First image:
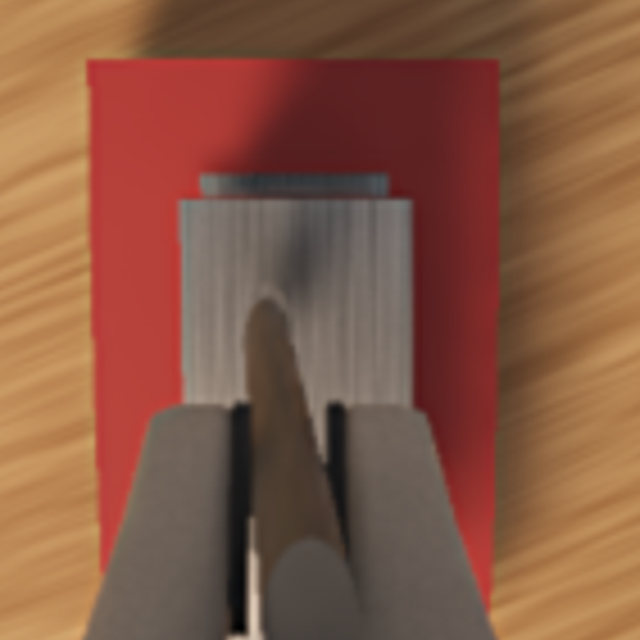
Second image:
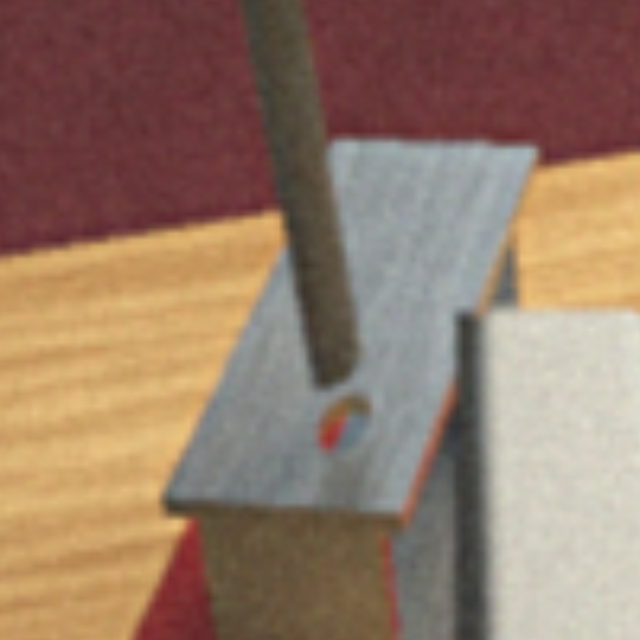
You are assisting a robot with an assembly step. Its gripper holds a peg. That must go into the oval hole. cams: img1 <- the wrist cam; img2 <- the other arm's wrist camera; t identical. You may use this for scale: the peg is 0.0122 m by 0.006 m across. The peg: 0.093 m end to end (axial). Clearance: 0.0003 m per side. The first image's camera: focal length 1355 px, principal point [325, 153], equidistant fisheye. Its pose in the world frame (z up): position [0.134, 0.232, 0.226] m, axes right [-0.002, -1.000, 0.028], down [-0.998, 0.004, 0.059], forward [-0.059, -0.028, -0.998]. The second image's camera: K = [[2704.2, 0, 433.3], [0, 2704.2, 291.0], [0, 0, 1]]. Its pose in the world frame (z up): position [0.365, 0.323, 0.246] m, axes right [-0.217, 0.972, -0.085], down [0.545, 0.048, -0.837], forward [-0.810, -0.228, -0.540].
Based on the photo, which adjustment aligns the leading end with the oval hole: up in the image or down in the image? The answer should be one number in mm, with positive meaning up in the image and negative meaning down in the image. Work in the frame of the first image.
0.1
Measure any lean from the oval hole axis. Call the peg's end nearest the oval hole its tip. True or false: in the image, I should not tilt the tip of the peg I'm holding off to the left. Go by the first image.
True
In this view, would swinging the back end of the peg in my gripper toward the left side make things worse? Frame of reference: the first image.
No
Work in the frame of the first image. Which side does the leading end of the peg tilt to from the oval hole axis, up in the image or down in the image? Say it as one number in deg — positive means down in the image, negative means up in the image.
1
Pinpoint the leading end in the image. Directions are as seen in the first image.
[267, 345]
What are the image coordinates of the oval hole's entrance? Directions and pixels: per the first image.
[268, 330]
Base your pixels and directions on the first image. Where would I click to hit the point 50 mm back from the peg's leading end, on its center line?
[282, 447]
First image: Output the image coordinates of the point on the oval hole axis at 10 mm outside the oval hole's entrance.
[266, 345]
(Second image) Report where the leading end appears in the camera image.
[336, 361]
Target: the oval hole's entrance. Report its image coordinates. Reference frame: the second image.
[344, 422]
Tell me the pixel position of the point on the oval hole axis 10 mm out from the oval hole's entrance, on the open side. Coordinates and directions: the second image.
[335, 356]
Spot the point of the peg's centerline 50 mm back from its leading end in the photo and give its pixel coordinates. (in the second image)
[271, 5]
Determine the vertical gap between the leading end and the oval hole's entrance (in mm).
9.2 mm
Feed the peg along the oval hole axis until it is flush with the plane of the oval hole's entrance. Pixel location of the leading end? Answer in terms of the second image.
[344, 421]
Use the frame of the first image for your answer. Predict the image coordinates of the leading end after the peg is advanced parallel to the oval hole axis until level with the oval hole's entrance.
[268, 331]
